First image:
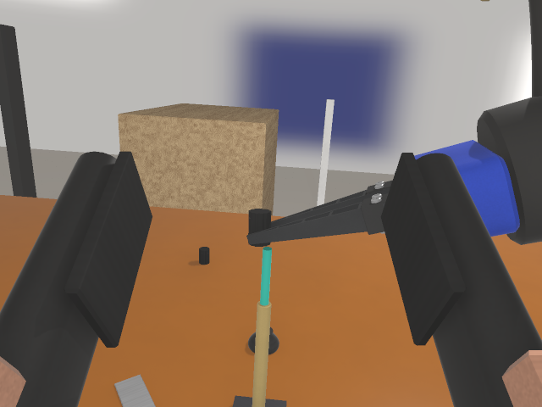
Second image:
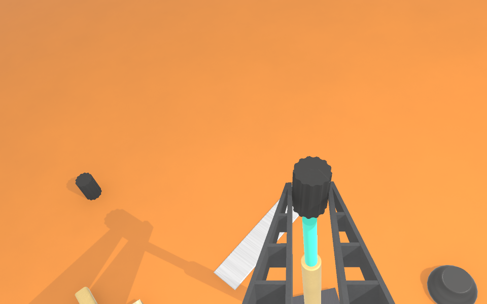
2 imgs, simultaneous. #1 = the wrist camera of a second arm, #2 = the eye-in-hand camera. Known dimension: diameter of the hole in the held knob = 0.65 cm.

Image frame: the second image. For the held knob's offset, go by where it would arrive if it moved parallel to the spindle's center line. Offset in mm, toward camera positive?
-5.8 mm
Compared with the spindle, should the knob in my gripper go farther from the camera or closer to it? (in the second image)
It should go closer to the camera.
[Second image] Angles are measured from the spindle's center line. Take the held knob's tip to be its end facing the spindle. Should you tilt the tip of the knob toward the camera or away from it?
away
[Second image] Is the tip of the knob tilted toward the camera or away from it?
toward
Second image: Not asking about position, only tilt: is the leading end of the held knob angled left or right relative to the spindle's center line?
left
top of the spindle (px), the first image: (267, 248)
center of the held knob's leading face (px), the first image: (259, 243)
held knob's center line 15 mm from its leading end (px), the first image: (259, 221)
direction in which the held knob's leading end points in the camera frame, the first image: [-0.02, 0.98, 0.20]
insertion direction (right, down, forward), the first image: [-0.06, 0.95, 0.30]
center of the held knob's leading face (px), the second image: (309, 203)
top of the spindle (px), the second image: (309, 219)
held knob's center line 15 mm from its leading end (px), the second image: (311, 182)
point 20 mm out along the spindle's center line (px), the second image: (308, 193)
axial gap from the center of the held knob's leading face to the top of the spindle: 2.6 mm
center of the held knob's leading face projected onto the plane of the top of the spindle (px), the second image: (309, 207)
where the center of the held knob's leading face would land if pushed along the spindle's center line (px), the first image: (259, 247)
